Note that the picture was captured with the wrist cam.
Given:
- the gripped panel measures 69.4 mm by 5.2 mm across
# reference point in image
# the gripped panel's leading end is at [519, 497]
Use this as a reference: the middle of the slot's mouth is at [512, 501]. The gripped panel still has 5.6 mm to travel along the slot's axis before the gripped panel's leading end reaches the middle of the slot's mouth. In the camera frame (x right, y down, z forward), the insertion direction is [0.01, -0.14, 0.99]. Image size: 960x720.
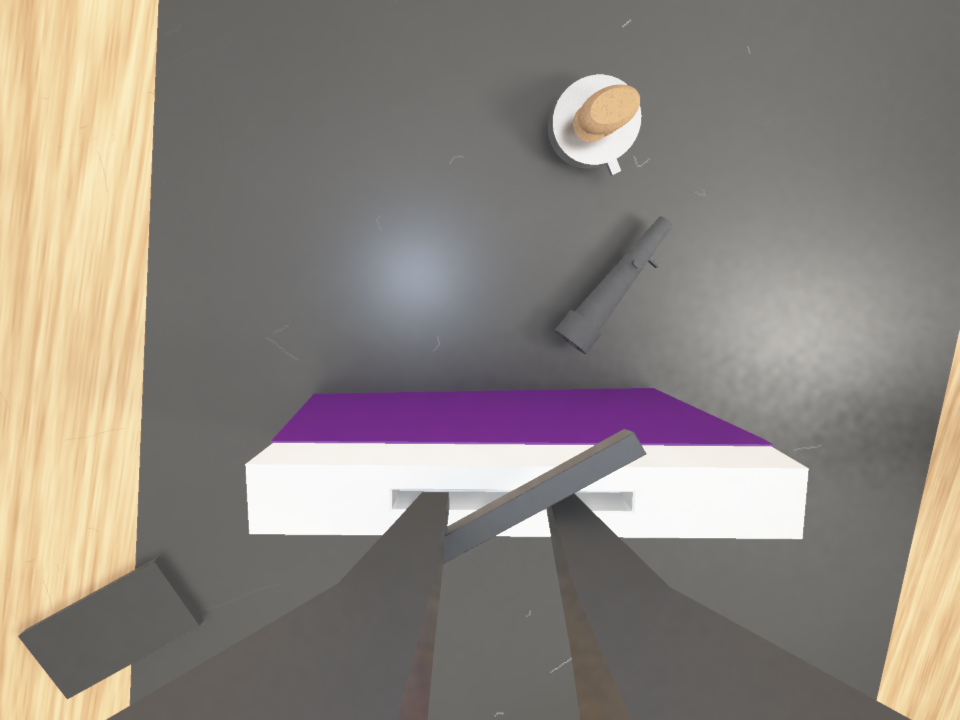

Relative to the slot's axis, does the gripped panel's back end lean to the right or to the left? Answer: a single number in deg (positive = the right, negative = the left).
-9
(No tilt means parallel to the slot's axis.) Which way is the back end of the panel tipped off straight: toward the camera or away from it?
The back end is tipped toward the camera.
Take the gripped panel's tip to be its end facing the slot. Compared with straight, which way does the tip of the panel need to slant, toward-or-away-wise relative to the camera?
Toward the camera
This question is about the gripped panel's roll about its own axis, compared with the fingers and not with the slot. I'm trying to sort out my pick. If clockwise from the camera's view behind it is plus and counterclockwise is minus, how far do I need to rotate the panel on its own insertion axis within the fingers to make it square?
30°
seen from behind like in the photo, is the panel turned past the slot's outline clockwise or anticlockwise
anticlockwise
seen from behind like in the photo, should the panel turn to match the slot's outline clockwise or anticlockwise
clockwise
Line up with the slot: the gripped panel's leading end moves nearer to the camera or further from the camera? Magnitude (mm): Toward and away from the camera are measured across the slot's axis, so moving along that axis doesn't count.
Further, 3 mm
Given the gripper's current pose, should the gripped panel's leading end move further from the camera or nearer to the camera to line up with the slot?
Further
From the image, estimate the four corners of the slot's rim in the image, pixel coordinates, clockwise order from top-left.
[391, 490], [633, 492], [632, 512], [391, 510]
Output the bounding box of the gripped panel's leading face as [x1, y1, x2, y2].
[410, 429, 634, 562]
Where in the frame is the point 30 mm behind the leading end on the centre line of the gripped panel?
[502, 515]
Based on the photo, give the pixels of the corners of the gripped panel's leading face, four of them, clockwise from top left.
[410, 546], [624, 429], [634, 445], [418, 562]
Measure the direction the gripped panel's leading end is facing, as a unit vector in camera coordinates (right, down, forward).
[0.19, 0.10, 0.98]
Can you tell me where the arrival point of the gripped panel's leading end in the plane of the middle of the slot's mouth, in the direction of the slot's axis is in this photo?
[518, 490]
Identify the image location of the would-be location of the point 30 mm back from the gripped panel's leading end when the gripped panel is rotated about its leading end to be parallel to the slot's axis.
[526, 547]
